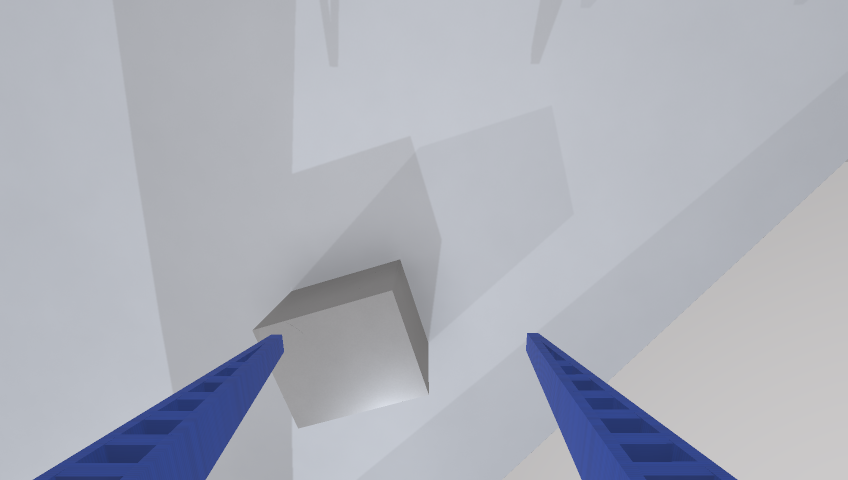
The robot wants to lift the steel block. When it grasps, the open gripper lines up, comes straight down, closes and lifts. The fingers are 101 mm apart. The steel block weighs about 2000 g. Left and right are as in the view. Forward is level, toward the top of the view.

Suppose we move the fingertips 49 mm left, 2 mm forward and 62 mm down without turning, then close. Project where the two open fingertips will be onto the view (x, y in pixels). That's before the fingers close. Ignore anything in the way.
(242, 283) and (413, 282)

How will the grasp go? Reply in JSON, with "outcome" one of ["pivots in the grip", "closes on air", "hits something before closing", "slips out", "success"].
{"outcome": "slips out"}
